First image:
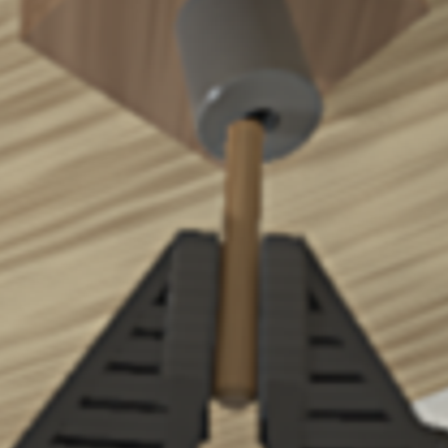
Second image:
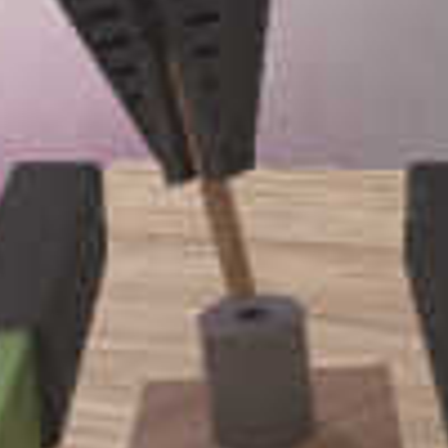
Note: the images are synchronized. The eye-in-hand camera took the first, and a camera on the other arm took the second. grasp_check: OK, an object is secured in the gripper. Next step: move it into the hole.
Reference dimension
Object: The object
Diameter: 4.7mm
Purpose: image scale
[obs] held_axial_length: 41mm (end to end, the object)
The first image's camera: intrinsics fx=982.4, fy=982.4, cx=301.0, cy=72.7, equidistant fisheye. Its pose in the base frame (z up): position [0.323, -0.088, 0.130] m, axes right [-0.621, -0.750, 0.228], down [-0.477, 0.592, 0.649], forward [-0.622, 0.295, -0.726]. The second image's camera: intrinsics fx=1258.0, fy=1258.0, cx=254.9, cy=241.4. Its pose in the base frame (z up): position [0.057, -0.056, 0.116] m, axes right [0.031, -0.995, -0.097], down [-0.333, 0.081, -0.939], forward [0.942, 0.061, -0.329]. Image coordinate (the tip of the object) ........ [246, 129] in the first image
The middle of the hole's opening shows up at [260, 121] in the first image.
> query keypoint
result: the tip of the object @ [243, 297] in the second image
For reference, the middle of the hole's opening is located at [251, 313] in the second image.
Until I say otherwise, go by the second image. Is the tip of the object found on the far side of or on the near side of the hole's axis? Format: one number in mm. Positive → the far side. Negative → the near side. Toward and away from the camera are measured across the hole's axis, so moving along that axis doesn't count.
2.3

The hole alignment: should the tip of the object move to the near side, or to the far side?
near side

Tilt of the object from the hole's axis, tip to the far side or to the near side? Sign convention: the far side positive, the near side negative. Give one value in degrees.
-10
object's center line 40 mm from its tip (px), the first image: [234, 394]
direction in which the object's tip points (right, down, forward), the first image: [-0.01, -0.64, 0.77]
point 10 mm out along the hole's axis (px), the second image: [244, 255]
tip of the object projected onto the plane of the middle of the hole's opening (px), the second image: [244, 308]
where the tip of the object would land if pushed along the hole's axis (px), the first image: [243, 119]
